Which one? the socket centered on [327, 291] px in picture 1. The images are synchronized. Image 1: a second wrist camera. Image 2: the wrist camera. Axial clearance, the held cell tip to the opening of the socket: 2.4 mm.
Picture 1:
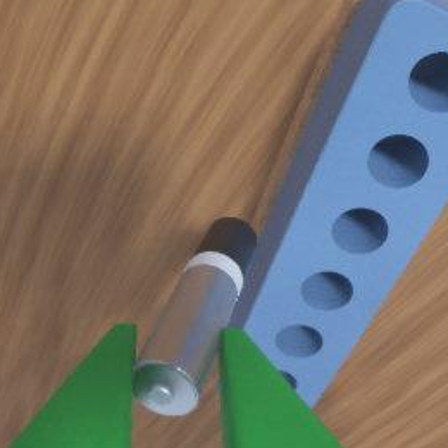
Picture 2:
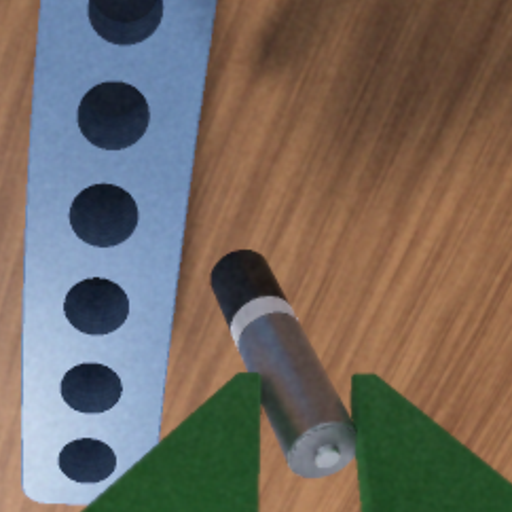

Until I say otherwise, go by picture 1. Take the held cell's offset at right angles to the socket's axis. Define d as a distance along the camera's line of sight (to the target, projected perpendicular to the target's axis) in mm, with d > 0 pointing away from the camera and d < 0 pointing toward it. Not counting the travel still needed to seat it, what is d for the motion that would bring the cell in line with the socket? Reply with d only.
14.5
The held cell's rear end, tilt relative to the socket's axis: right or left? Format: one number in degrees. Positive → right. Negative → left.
-6.9
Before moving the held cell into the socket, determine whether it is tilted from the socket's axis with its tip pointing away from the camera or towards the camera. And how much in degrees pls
7.6° away
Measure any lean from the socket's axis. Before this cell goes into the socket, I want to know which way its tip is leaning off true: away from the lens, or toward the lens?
Away from the lens
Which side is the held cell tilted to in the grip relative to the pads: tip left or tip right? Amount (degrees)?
17.0° right
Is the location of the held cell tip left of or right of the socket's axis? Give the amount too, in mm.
20.5 mm left
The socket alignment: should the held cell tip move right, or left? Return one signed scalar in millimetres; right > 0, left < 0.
20.5
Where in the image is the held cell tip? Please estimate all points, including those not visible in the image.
x=232, y=239
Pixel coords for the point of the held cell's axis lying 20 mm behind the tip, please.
x=206, y=294
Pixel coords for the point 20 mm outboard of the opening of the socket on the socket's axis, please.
x=329, y=359
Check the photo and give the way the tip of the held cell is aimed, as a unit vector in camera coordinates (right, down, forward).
[0.16, -0.61, 0.77]
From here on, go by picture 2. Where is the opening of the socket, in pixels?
x=103, y=215
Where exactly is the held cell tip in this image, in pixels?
x=239, y=274
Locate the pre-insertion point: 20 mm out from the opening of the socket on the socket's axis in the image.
x=102, y=270
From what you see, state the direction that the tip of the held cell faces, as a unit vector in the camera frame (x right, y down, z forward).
[-0.31, -0.58, 0.75]
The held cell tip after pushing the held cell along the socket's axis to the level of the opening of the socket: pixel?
x=237, y=268
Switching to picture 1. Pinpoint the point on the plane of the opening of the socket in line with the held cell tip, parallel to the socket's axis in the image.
x=233, y=232
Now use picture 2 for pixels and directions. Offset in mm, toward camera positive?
-13.2 mm
